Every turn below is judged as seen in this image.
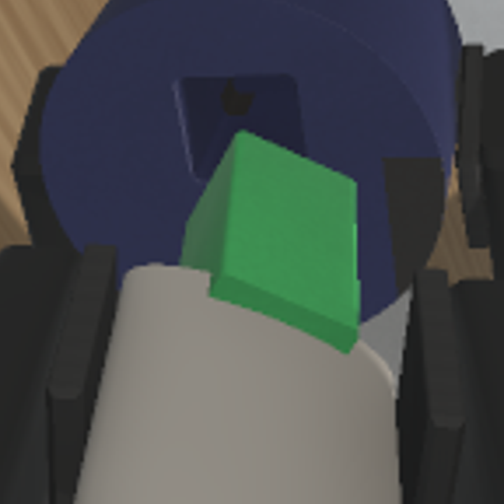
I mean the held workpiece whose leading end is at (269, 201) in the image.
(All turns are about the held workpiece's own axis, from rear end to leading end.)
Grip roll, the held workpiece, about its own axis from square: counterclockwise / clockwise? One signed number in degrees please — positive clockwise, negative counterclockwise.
22.9
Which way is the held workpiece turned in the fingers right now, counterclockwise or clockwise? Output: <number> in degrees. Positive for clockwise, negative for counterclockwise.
22.9
